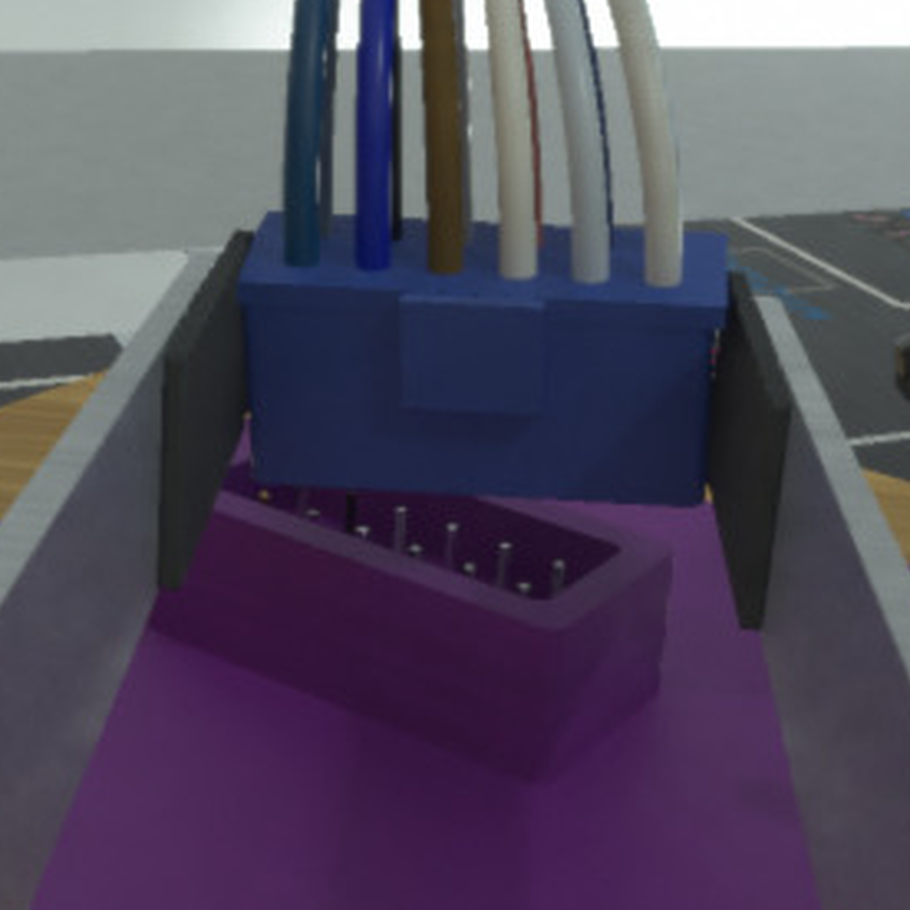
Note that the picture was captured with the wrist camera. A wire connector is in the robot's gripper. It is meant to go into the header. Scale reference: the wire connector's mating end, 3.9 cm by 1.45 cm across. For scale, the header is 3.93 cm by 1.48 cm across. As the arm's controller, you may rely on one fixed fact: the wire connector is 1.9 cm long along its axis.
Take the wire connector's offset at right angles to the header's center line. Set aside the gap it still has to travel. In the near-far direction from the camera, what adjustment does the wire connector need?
Move it farther from the camera.

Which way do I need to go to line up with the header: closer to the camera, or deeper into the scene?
Deeper into the scene.

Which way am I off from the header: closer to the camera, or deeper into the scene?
Closer to the camera.

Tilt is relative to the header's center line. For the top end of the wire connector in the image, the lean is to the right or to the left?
left

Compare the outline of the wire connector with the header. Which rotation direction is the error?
Counterclockwise

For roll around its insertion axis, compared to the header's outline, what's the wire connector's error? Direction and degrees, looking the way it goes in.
Counterclockwise 26.8°

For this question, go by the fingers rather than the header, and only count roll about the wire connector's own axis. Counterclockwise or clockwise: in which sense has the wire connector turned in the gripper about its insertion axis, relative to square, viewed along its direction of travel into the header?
Clockwise

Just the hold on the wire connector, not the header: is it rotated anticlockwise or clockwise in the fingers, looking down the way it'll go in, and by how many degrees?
Clockwise, 5.1°

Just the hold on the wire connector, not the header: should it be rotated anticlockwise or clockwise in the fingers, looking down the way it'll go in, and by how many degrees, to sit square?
Anticlockwise, 5.1°

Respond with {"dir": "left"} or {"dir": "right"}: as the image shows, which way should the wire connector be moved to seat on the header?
{"dir": "left"}

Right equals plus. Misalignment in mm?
7 mm

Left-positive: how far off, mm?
-7 mm

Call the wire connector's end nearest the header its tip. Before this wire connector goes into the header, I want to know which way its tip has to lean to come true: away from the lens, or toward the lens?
Toward the lens
